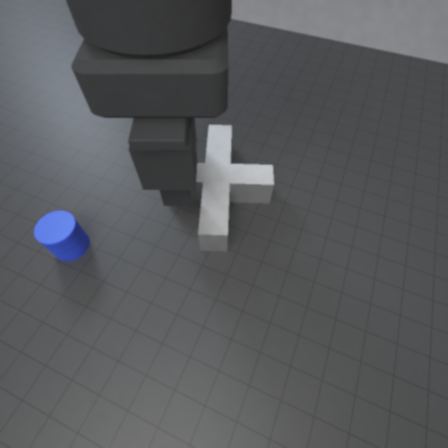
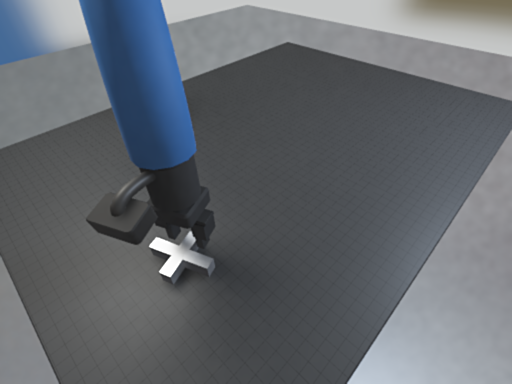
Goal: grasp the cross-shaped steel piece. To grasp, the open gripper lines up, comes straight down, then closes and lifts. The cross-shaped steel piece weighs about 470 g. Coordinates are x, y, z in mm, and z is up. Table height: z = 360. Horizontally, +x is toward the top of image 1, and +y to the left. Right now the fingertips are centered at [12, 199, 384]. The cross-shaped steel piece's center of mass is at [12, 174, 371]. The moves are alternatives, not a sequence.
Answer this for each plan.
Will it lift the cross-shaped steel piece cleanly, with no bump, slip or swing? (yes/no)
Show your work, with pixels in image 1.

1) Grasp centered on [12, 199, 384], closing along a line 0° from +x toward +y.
Open fingertips: [183, 150] and [179, 192]
Their height above the table: 24 mm
Way in: clear.
Between the pads: nothing. They close 2 mm short of it.
Answer: no

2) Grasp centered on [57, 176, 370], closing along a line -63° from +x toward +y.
Open fingertips: [194, 147] and [237, 133]
Their height above the table: 10 mm
Way in: clear.
The fingers overlap it by 12 mm from their tips.
Width at the pads: 23 mm
Once gripped, the pads press on it about 10° from head-on.
Weight: about 470 g
Center of mass: [217, 182], 44 mm horizontally from the middle of where it's gripped
That's more twist than the pads can resist.
Answer: no

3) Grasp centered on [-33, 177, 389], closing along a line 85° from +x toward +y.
Open fingertips: [179, 219] and [244, 224]
Their height above the table: 29 mm
Way in: clear.
Between the pads: nothing. They close 8 mm short of it.
Answer: no
